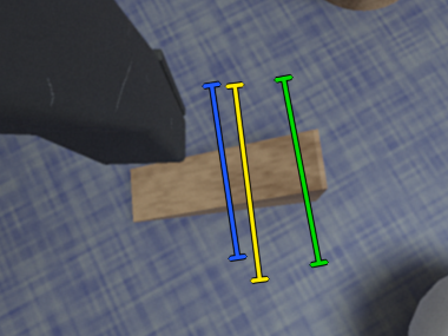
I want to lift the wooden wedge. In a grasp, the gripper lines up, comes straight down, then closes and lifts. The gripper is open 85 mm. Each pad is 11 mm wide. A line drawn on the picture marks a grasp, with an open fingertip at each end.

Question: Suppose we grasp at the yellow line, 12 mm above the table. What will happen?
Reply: It's held firmly, and lifts cleanly.
